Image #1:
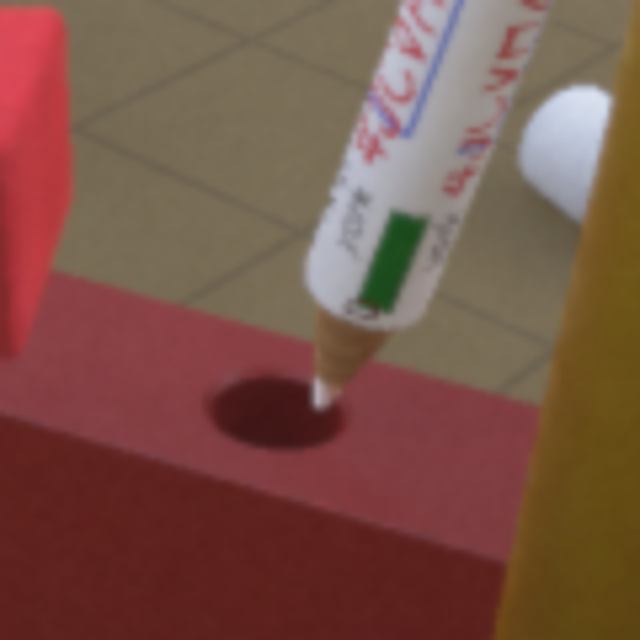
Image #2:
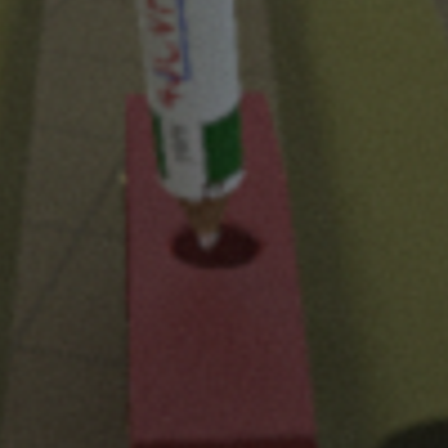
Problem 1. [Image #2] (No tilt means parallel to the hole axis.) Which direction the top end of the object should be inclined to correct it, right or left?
It should be inclined to the right.

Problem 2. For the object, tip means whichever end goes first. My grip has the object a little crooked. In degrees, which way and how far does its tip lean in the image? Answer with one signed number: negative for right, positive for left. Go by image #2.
-4°

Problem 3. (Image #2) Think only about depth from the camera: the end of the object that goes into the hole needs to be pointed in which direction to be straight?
Toward the camera

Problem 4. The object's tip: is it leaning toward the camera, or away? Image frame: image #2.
away

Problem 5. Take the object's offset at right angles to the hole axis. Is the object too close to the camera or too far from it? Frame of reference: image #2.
Too close

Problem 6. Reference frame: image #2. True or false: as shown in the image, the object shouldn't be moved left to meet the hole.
True

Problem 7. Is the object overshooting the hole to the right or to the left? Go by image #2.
left

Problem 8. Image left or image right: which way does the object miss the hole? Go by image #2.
Image left
